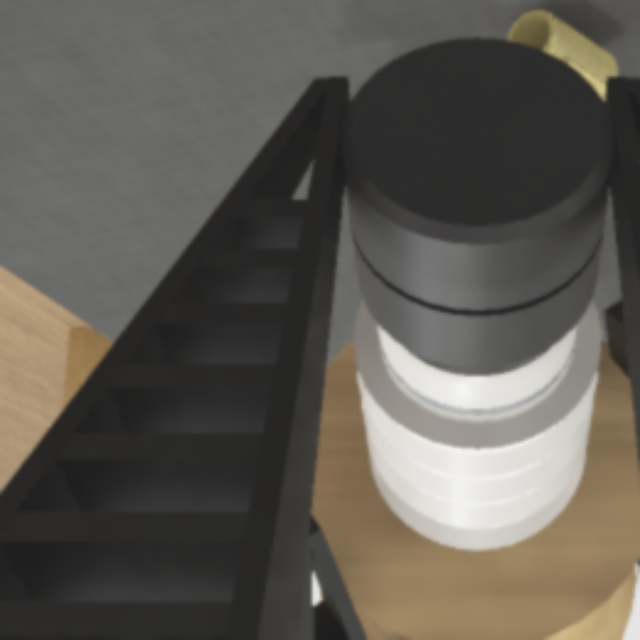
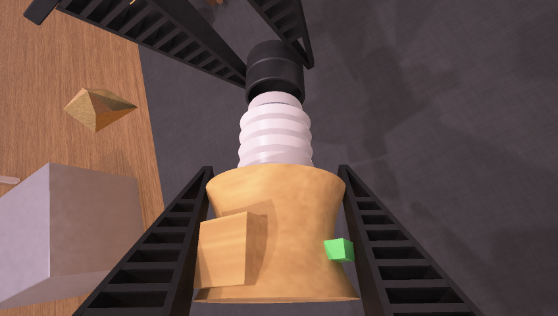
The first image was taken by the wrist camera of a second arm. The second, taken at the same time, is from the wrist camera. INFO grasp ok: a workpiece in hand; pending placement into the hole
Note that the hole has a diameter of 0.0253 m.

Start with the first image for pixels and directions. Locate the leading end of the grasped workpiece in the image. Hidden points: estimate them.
(477, 288)
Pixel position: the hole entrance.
(477, 261)
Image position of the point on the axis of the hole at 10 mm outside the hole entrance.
(477, 308)
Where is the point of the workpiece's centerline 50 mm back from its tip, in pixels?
(477, 474)
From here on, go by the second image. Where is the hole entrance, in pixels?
(275, 98)
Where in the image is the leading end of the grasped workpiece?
(275, 108)
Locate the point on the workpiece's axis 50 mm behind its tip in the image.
(276, 214)
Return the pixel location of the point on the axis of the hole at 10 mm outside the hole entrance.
(275, 116)
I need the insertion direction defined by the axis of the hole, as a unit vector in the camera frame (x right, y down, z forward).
[-0.01, -0.89, 0.46]
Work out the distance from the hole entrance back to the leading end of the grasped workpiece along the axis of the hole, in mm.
5.6 mm
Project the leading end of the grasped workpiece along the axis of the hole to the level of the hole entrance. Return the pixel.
(275, 98)
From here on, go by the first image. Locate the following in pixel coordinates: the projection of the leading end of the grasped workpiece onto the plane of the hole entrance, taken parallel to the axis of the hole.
(477, 261)
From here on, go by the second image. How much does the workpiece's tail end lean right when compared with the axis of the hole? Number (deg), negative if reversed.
0
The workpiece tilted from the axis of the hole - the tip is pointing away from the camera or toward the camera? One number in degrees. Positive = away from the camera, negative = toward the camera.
0
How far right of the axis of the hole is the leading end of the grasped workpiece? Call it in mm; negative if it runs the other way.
0.0
